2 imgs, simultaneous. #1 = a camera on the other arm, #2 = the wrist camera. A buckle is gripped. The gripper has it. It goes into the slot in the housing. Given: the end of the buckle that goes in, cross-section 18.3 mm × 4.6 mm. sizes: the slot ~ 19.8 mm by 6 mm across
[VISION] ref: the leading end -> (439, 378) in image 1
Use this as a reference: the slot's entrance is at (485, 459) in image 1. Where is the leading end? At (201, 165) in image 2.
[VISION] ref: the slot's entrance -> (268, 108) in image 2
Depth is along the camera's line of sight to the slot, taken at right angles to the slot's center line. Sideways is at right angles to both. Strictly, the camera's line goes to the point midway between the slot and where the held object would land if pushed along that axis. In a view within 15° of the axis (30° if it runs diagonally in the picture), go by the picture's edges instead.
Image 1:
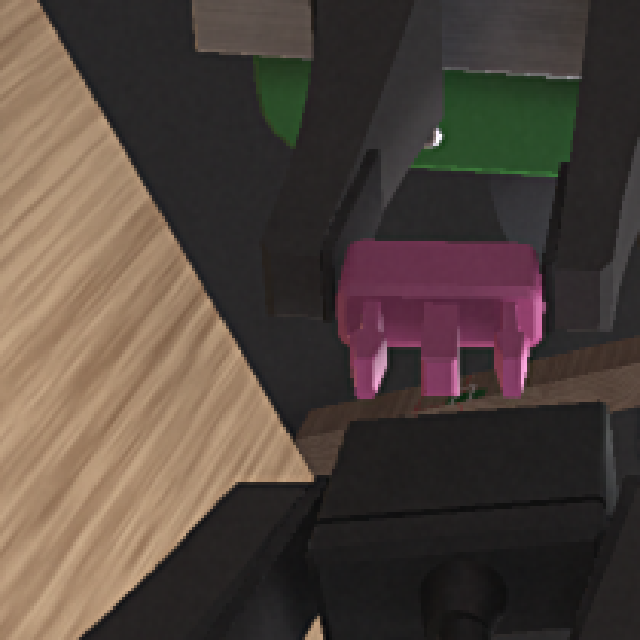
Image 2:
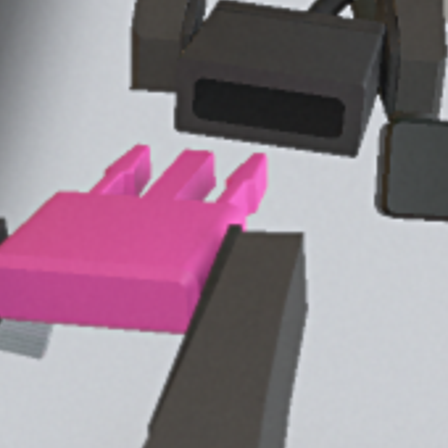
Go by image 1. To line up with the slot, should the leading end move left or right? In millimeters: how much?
Right, 5.9 mm

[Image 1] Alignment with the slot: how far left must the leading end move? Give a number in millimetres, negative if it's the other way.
-5.9

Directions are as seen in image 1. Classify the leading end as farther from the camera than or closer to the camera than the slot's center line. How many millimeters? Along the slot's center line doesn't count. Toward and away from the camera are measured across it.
Closer, 0.8 mm

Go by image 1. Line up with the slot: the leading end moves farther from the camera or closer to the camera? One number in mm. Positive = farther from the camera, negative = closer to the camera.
+0.8

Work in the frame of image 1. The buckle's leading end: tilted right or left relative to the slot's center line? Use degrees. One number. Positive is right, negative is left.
+3.9

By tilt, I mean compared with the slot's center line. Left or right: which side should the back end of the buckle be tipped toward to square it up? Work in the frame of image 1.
Right

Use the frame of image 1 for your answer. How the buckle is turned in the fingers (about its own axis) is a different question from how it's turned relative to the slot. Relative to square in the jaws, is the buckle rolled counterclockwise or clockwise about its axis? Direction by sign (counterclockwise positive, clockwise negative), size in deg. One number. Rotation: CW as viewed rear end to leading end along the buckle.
-0.2

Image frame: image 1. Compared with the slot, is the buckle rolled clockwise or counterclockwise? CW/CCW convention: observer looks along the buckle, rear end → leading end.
Counterclockwise

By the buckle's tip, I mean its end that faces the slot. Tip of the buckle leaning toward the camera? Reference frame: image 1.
Yes

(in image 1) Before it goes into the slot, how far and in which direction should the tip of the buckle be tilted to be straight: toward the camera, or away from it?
4.3° away from the camera
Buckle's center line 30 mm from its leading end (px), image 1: (443, 282)
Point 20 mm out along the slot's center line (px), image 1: (499, 370)
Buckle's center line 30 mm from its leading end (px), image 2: (107, 276)
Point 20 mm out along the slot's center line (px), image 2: (235, 177)
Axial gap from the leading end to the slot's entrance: 13.7 mm
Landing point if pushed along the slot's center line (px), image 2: (226, 120)
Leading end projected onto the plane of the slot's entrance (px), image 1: (424, 440)
